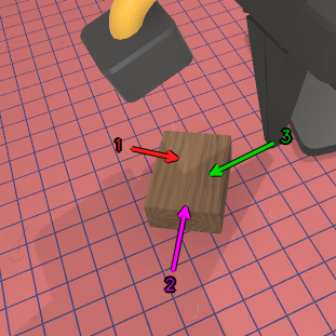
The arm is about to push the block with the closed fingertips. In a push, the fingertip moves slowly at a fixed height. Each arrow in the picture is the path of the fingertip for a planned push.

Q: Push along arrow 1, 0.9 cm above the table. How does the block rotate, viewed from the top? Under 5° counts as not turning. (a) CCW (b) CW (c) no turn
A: b
